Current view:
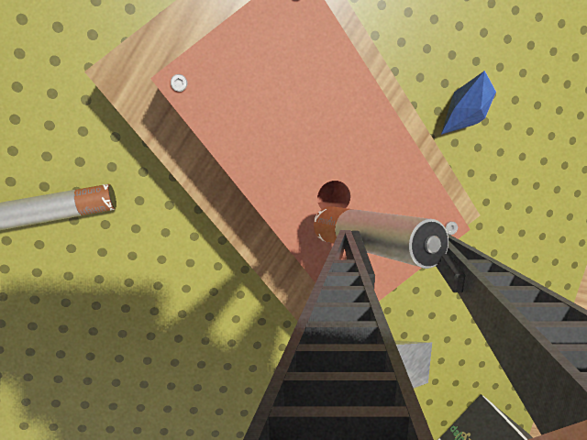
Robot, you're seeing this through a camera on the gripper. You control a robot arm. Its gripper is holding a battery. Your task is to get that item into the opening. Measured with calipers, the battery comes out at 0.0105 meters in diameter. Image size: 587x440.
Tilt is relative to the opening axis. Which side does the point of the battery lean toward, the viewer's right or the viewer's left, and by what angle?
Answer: The viewer's left, 14°
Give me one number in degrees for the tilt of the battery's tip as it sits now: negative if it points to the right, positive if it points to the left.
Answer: +14°
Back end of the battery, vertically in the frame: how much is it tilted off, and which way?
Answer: 8°, up
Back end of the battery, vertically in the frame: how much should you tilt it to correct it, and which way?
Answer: 8°, down
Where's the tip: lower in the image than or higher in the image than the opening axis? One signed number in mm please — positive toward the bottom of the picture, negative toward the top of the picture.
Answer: 5.7
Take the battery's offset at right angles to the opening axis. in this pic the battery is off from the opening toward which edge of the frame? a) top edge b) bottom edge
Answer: b
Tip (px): (328, 224)
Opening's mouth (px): (334, 197)
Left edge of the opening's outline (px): (317, 198)
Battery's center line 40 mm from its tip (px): (418, 241)
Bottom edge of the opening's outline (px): (333, 214)
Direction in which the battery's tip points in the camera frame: [-0.41, -0.09, 0.91]
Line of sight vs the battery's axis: 29°
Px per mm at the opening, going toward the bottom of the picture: 3.1
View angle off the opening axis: 19°
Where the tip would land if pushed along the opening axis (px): (320, 215)
